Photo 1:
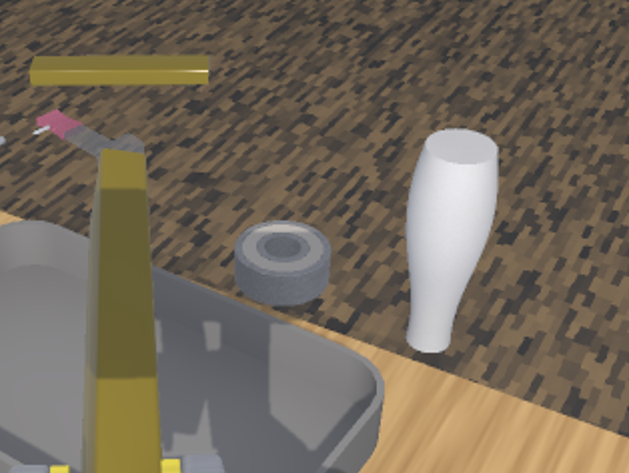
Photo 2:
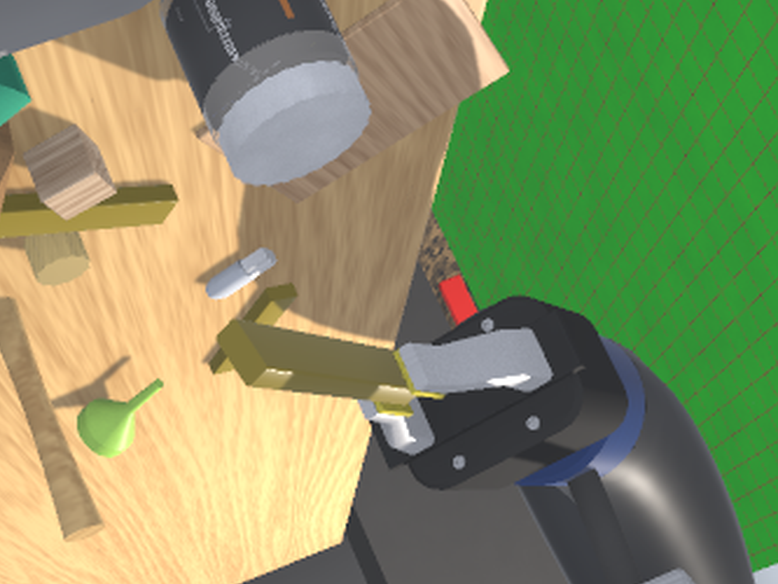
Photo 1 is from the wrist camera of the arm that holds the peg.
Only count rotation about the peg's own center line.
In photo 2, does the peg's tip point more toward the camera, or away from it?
toward
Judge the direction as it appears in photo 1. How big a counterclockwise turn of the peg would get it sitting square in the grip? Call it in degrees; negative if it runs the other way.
12.0
